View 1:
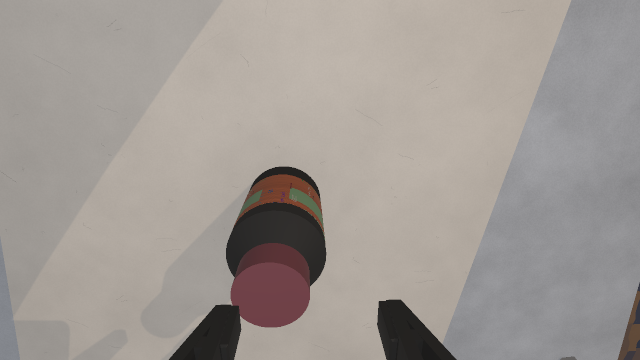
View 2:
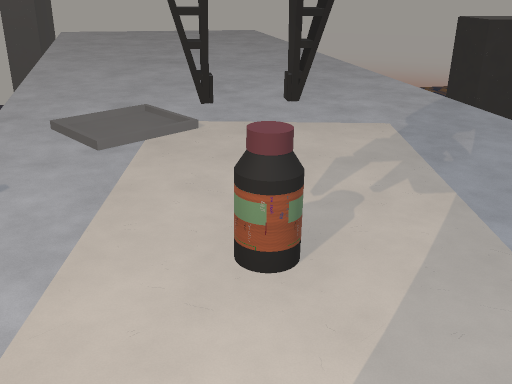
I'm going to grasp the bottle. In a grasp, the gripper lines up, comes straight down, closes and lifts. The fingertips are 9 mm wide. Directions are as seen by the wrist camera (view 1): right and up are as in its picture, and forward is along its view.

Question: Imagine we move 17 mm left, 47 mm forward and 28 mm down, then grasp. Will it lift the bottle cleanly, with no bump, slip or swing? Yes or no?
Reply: No
